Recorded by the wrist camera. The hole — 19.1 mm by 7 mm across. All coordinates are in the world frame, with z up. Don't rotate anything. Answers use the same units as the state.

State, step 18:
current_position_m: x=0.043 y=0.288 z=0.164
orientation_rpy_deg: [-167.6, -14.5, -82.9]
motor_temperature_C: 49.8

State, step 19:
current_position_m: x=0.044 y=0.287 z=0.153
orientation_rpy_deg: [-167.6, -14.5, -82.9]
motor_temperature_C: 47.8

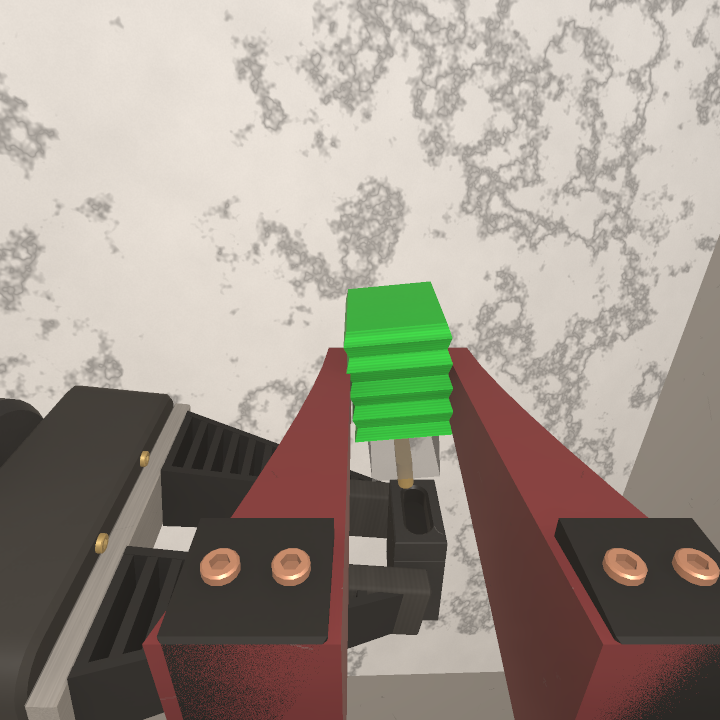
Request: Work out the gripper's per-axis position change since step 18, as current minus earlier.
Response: x=0.001 y=-0.001 z=-0.011
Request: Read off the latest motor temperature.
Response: 47.8 C
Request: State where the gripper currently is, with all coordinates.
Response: x=0.044 y=0.287 z=0.153
